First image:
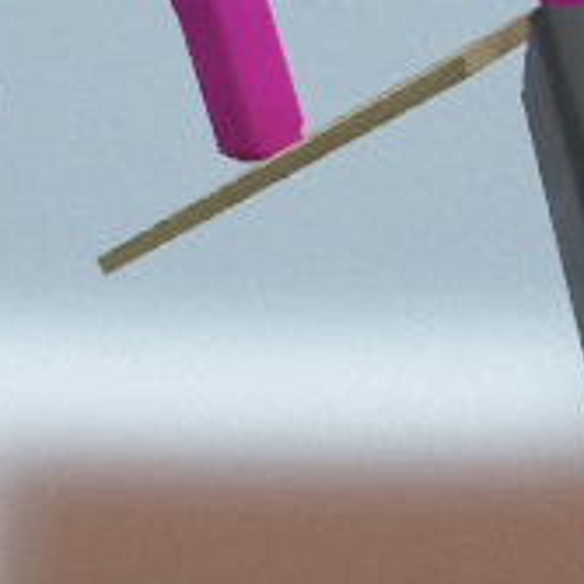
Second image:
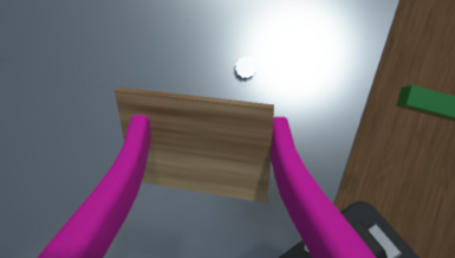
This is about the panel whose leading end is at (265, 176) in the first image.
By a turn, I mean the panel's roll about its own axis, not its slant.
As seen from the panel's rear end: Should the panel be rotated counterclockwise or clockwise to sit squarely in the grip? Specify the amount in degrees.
16° counterclockwise
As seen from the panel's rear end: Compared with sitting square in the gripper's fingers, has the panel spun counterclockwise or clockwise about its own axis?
Clockwise
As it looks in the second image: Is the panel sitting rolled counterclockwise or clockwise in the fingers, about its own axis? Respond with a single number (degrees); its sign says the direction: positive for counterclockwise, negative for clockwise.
-16
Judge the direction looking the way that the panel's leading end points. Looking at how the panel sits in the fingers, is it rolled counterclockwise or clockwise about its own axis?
Clockwise
